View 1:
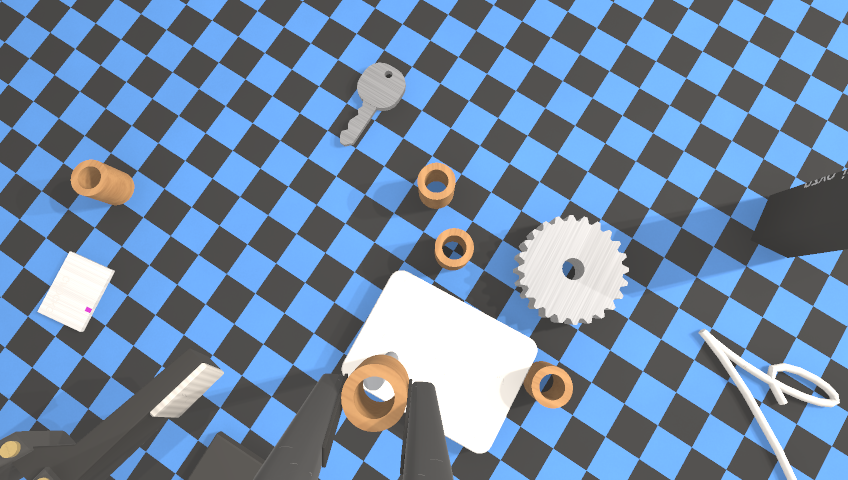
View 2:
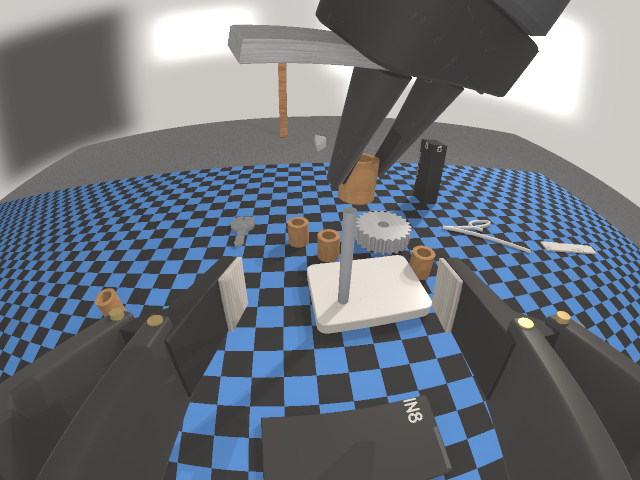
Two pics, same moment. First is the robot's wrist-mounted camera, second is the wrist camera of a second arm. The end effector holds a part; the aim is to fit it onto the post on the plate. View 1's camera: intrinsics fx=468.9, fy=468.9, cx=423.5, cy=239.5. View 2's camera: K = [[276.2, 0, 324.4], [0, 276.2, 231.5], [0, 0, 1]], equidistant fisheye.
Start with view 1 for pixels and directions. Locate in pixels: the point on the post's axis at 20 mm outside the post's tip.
[363, 390]
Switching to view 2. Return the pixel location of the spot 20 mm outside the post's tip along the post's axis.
[352, 171]
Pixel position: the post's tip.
[350, 210]
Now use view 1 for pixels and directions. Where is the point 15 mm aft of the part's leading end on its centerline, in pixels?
[375, 393]
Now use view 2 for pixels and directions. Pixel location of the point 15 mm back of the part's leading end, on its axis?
[359, 167]
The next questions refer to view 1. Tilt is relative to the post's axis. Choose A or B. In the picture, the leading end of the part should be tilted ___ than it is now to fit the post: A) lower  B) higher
A
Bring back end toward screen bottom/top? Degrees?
Toward screen top, 2°
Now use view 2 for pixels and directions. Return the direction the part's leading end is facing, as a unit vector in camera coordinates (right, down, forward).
[-0.05, 0.83, 0.56]
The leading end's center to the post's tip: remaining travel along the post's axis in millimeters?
6 mm
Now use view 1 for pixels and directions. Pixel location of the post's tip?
[373, 379]
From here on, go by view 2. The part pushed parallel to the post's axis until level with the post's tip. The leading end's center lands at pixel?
[355, 208]
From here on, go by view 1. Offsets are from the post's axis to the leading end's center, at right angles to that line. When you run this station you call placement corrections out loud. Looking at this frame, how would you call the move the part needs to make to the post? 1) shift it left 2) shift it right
1
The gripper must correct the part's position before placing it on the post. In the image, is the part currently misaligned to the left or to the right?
To the right
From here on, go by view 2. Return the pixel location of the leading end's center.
[355, 196]
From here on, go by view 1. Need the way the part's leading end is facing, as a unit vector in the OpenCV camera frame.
[0.00, 0.11, 0.99]
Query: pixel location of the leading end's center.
[380, 383]
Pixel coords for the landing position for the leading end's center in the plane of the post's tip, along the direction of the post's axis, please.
[383, 380]
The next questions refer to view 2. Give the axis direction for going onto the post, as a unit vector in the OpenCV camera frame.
[-0.01, 0.84, 0.55]
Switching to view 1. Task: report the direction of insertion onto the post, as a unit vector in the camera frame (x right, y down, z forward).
[0.02, 0.15, 0.99]
